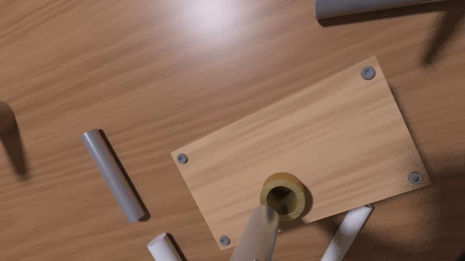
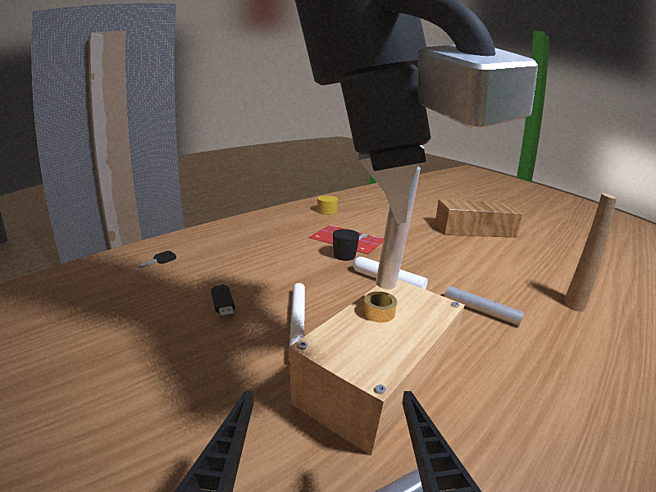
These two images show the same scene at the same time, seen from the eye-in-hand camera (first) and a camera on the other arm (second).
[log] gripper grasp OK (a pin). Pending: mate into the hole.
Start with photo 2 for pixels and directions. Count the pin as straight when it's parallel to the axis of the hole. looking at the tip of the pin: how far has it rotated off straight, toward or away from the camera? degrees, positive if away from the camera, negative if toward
+3°
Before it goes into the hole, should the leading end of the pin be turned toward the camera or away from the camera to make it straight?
toward
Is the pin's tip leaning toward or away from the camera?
It's leaning away from the camera.
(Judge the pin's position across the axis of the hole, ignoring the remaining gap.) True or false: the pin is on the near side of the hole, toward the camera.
False
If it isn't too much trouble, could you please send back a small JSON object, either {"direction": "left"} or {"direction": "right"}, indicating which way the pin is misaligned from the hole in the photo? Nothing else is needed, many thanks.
{"direction": "right"}
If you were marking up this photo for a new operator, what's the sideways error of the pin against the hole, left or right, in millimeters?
Right, 2 mm
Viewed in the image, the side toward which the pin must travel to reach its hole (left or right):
Left
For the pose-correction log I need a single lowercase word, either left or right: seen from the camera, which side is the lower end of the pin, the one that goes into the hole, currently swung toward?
left
